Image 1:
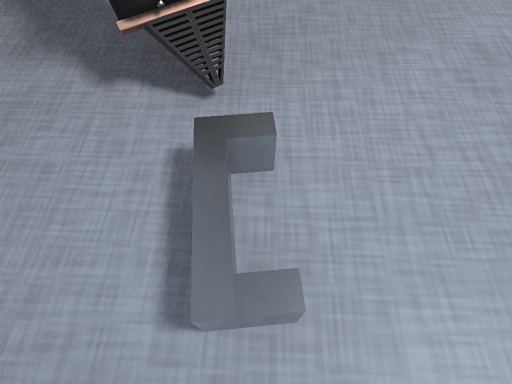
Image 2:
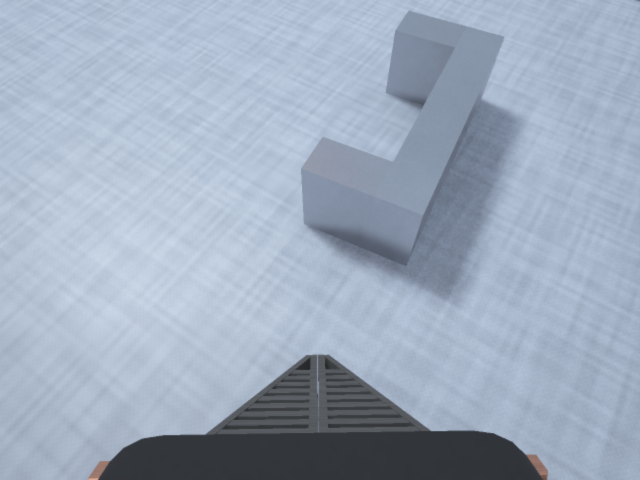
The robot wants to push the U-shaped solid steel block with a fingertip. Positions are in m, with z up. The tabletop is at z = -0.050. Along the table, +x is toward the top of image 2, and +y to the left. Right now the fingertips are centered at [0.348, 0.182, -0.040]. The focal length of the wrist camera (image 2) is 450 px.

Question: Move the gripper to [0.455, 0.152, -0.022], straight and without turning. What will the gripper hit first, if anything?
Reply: The U-shaped solid steel block

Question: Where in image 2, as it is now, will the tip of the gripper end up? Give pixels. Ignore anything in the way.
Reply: [387, 99]

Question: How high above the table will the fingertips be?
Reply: 0.028 m

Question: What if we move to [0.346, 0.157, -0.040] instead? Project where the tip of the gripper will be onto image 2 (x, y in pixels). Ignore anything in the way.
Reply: [395, 373]
